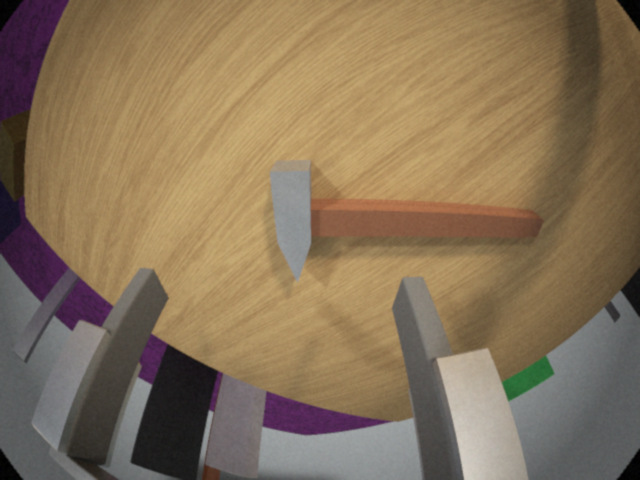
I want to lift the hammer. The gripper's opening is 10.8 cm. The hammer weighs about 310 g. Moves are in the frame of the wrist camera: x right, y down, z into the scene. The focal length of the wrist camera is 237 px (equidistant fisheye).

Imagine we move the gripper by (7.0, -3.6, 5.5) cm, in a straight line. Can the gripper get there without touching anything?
No.
